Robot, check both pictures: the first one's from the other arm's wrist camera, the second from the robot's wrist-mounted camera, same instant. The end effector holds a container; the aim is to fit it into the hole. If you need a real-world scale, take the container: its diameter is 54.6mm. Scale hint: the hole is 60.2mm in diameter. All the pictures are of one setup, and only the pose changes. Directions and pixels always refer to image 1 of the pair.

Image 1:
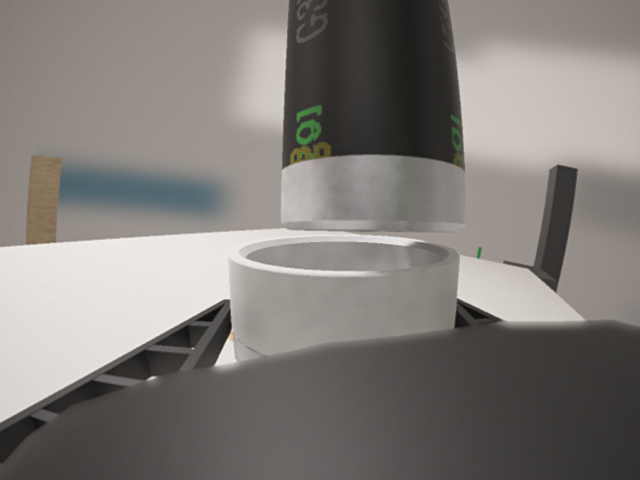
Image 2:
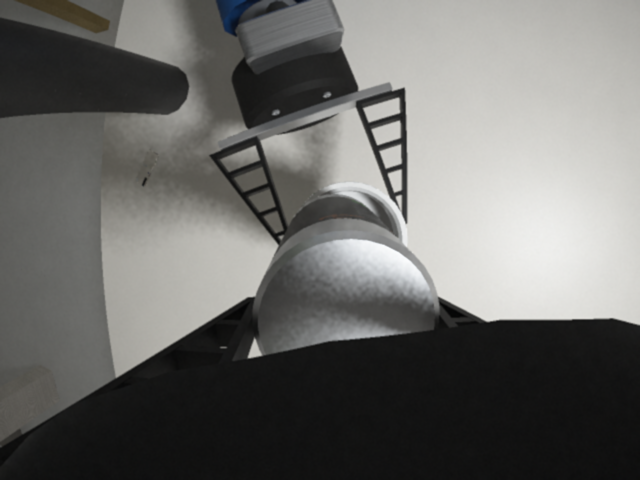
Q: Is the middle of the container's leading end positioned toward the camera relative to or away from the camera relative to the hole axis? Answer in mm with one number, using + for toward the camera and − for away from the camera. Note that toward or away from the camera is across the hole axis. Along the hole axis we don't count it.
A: 2.5

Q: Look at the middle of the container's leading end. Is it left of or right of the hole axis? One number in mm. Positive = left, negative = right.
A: -8.8

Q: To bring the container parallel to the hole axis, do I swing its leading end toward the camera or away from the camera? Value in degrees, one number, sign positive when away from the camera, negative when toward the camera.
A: 7
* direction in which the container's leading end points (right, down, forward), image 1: [-0.01, 1.00, 0.01]
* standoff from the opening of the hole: 5.8 mm

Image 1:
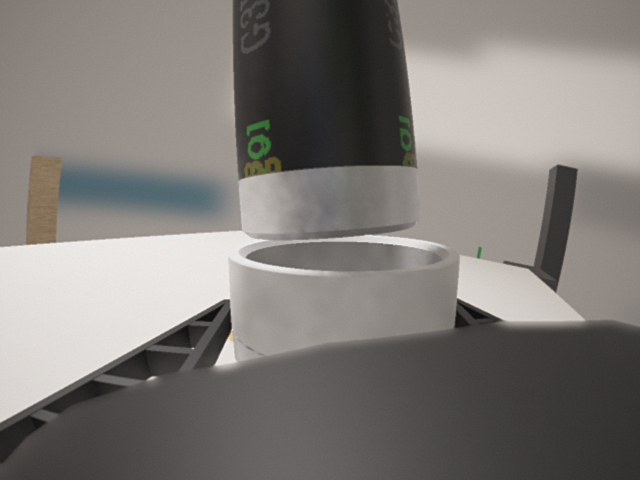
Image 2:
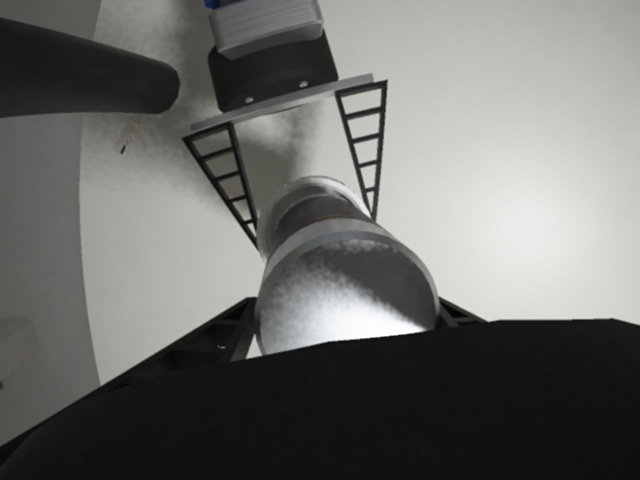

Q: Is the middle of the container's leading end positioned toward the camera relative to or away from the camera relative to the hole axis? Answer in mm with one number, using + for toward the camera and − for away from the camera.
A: -1.7

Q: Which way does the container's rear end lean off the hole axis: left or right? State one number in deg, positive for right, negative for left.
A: -4

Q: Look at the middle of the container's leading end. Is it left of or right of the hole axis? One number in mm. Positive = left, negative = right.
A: 3.8

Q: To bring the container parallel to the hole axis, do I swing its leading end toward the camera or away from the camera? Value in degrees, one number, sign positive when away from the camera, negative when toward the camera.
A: 1
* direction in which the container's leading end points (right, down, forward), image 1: [0.07, 0.99, 0.11]
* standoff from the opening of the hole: 5.7 mm
